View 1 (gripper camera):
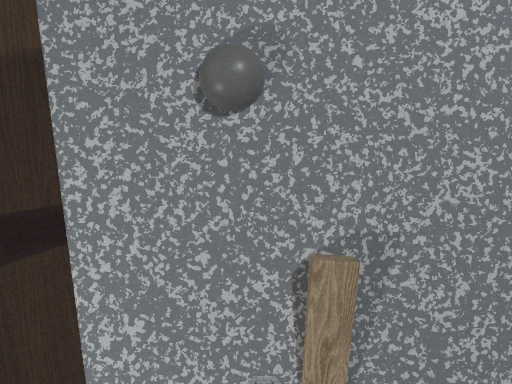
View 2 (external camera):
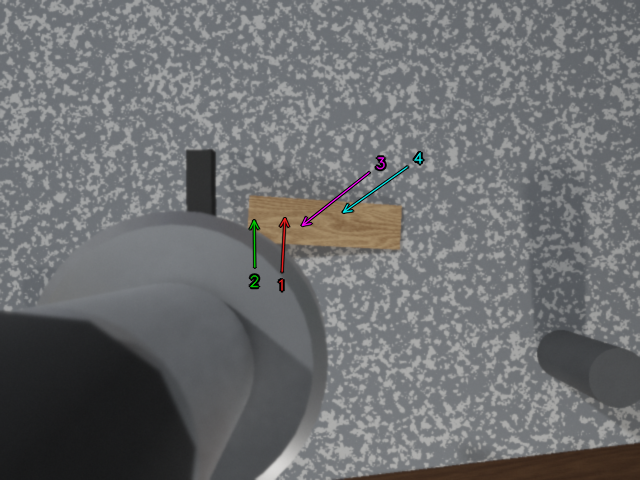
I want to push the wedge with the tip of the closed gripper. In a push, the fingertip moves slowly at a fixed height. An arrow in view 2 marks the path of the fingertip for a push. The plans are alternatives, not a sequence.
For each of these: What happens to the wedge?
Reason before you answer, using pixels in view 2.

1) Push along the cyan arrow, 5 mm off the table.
Center of mass: [306, 222]
Path: [407, 167] to [343, 212]
Looking along the push, its line passes 10 mm left of the center of mass.
Pushing on the left turns it clockwise.
Answer: It slides, and turns clockwise by about 15° (seen from above).

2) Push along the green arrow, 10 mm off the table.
Center of mass: [306, 222]
Path: [254, 267] to [254, 220]
Looking along the push, its line passes 39 mm left of the center of mass.
Pushing on the left turns it clockwise.
Answer: It slides, and turns clockwise by about 20° (seen from above).
